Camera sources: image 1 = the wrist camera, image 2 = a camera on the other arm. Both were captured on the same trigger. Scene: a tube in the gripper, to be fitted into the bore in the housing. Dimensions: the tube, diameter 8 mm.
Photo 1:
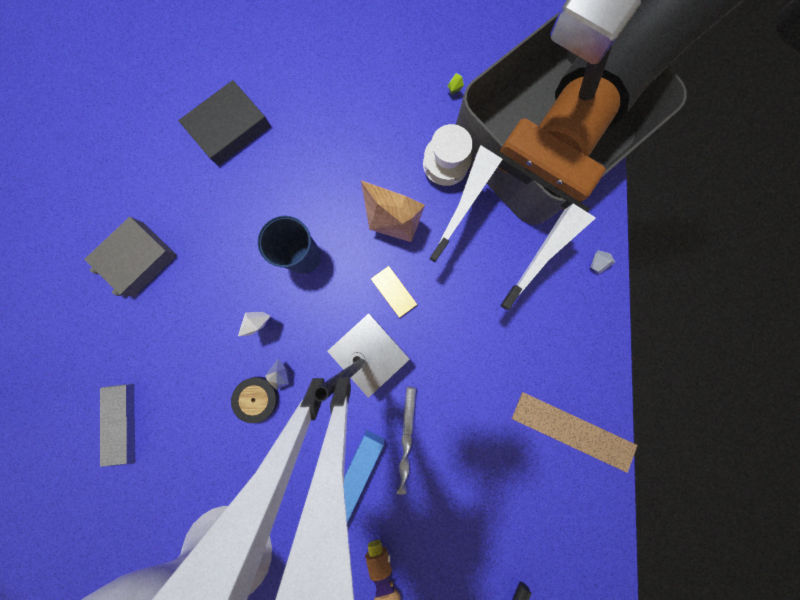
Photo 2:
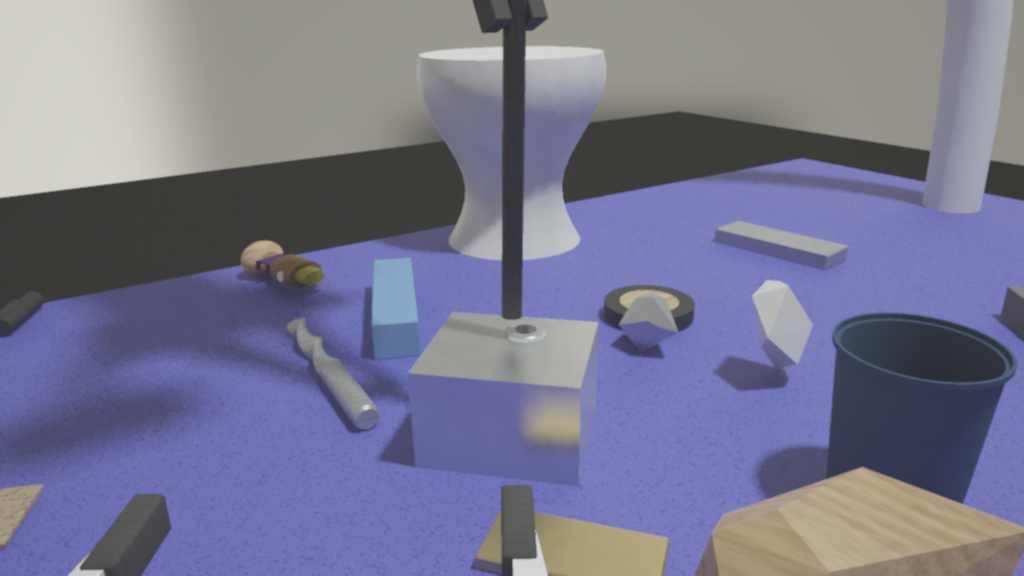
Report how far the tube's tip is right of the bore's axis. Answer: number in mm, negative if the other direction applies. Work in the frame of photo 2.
-5

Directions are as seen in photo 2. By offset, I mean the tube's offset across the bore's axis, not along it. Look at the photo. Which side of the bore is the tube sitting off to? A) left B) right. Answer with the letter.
A

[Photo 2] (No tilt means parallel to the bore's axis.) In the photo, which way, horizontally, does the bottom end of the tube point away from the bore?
Left

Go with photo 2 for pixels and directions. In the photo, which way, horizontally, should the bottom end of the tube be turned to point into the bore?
Right

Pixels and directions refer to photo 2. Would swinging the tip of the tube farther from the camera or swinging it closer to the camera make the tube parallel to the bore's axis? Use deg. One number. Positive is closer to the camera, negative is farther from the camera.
-2

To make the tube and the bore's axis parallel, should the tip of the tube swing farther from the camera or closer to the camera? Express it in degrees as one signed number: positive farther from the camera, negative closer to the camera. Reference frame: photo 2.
2
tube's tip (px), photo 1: (361, 362)
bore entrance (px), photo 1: (356, 360)
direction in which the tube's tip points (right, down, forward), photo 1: [0.03, 0.09, 1.00]
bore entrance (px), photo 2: (525, 329)
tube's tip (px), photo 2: (511, 316)
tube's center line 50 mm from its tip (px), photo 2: (512, 189)
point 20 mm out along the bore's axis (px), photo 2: (524, 281)
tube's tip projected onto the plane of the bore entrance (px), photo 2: (512, 331)
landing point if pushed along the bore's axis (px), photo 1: (362, 362)

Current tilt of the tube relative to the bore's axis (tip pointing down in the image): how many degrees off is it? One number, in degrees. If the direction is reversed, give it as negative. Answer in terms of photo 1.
-1

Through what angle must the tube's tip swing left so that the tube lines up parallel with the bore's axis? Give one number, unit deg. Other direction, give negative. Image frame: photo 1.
2

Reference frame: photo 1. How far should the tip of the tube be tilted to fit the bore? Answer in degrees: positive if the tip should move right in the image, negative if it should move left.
-2°
